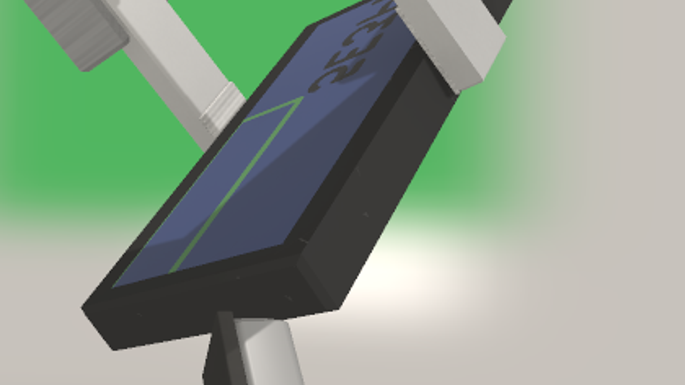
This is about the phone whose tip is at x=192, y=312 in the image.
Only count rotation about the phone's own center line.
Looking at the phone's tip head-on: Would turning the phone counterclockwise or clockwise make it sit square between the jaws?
counterclockwise
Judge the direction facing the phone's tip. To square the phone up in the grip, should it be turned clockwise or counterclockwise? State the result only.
counterclockwise
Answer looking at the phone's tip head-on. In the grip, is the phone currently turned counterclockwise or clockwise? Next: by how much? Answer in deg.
clockwise, 5°
